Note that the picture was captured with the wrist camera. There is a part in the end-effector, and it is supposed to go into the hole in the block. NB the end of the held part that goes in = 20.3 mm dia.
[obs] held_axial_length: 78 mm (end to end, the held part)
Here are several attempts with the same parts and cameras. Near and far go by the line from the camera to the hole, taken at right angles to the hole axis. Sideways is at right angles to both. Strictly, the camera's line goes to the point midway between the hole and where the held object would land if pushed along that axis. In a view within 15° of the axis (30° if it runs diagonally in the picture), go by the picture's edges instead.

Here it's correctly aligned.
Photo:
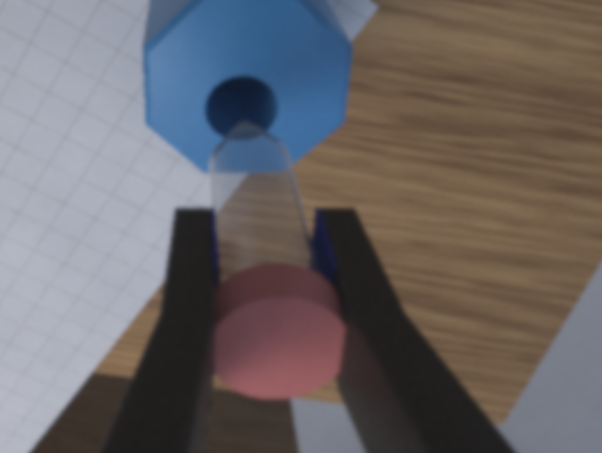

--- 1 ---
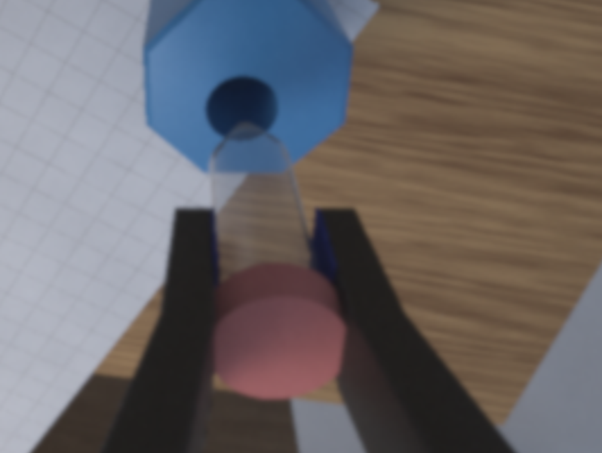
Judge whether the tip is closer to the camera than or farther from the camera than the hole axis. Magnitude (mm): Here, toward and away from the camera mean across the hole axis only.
Farther, 0.3 mm

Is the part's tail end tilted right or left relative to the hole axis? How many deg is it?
0°

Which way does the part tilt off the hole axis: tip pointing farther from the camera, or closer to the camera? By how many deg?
0°

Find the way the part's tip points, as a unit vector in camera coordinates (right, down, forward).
[0.00, -0.46, 0.89]

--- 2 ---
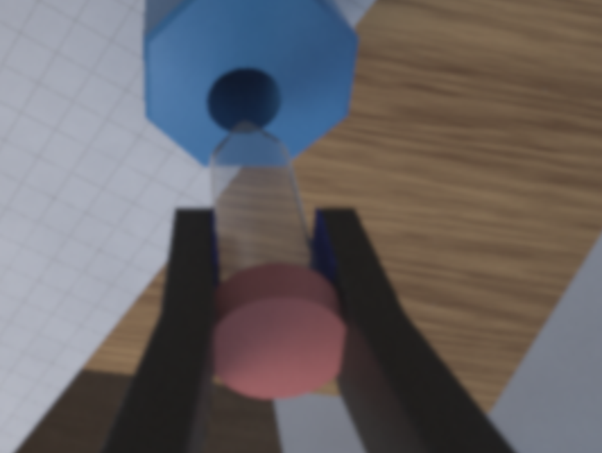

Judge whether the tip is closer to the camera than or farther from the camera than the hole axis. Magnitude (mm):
Farther, 3.9 mm

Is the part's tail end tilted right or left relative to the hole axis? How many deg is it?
Left, 2°

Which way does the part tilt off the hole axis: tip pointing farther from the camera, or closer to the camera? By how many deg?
Farther, 1°

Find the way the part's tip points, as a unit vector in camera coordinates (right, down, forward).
[0.00, -0.47, 0.88]

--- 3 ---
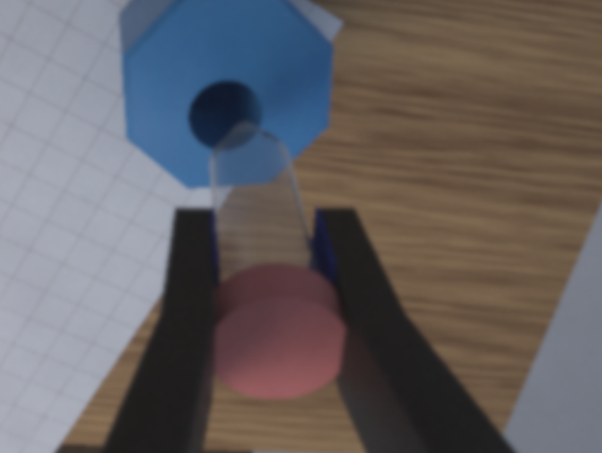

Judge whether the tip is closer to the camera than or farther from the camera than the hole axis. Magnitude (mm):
Farther, 3.2 mm

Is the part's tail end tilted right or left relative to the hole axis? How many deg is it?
Left, 9°

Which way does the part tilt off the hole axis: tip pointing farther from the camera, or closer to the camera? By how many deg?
Closer, 4°

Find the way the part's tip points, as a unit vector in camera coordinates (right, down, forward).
[0.00, -0.47, 0.88]

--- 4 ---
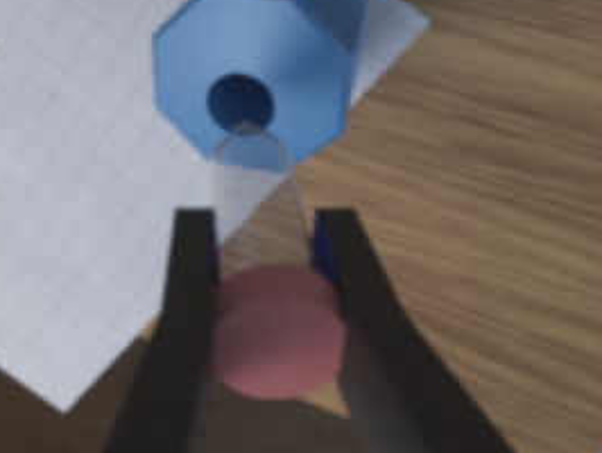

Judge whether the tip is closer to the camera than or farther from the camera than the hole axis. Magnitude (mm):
Closer, 3.7 mm

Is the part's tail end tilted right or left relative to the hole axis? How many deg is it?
Right, 16°

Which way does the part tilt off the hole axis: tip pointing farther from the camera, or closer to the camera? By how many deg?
Farther, 7°

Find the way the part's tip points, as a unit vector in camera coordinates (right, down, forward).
[0.00, -0.47, 0.88]

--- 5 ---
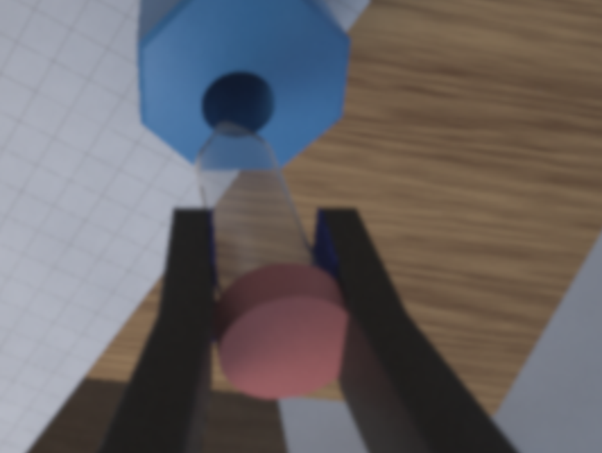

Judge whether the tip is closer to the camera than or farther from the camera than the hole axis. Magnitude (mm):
Farther, 1.6 mm

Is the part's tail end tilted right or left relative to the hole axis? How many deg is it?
Right, 3°

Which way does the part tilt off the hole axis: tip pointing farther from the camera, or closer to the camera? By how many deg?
Closer, 1°

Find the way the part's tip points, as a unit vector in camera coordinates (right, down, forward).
[-0.09, -0.46, 0.88]

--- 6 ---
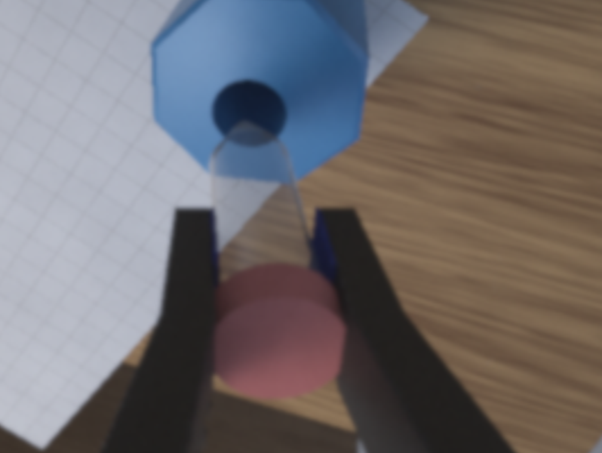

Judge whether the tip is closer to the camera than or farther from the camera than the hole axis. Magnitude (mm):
Farther, 1.9 mm

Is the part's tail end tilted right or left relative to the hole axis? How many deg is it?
Right, 11°

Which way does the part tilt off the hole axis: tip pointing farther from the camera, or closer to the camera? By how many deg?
Farther, 2°

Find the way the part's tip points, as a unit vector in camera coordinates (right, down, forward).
[0.00, -0.47, 0.88]

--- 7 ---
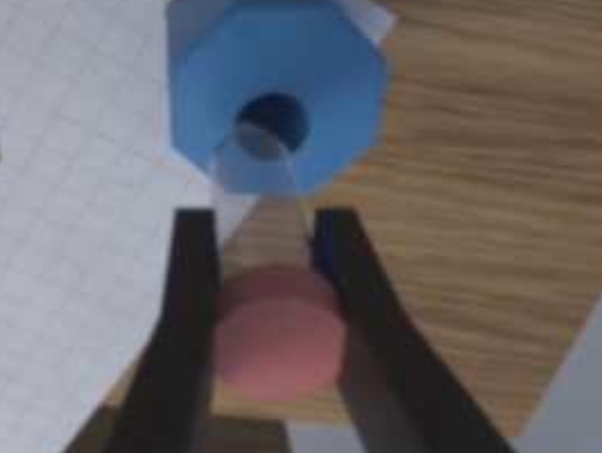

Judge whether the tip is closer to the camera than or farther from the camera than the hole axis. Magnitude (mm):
Closer, 3.0 mm

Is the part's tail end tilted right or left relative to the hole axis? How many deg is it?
Left, 3°

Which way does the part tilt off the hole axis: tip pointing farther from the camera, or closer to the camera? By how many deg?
0°

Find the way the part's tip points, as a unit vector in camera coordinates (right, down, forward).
[0.00, -0.47, 0.88]
